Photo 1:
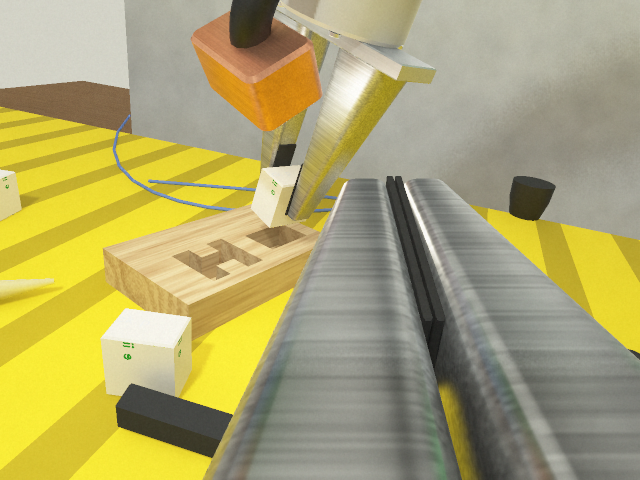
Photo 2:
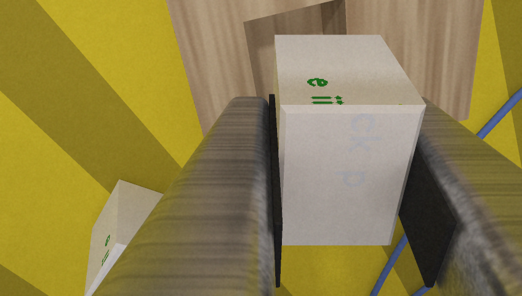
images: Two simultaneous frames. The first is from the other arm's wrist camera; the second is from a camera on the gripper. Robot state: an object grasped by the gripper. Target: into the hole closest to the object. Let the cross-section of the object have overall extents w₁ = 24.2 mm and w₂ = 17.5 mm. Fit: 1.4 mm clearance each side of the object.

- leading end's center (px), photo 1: (278, 216)
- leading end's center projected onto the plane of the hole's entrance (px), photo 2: (300, 74)
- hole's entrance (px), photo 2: (302, 75)
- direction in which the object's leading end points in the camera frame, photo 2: [0.00, -0.57, 0.82]
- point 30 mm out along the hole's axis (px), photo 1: (280, 182)

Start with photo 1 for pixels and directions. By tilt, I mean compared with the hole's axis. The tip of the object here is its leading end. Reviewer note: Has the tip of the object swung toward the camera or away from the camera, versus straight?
The tip has swung 9.1° away from the camera.

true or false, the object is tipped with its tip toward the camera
false
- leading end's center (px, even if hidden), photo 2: (320, 97)

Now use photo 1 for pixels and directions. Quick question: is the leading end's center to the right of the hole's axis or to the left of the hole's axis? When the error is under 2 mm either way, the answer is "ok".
ok
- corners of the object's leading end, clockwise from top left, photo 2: (278, 37), (374, 37), (356, 148), (275, 148)

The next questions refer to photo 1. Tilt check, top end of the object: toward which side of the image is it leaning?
Right
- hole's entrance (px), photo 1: (276, 235)
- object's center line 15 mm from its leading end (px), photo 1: (286, 191)

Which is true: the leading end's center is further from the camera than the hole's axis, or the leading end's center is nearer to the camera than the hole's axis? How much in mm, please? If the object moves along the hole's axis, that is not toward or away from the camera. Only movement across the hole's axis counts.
0.5 mm nearer
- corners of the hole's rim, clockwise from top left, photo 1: (244, 235), (279, 223), (306, 235), (272, 249)
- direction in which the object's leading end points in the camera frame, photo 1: [-0.31, 0.79, 0.53]
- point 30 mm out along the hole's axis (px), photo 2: (368, 149)
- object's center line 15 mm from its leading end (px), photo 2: (332, 144)

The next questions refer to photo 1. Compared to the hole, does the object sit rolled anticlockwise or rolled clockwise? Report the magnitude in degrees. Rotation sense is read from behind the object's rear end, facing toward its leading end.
9.0° clockwise
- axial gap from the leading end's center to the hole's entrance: 11.6 mm
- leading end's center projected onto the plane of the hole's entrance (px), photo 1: (276, 236)

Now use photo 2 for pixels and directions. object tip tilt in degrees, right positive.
14.2

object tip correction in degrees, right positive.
-14.2
